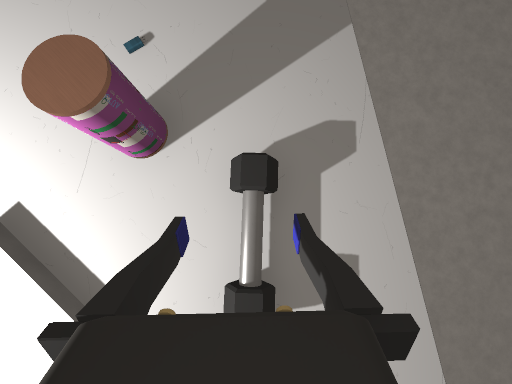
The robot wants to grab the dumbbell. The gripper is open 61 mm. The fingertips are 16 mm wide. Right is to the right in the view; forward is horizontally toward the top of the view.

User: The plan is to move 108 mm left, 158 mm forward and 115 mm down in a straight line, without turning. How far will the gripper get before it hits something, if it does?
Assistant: About 145 mm
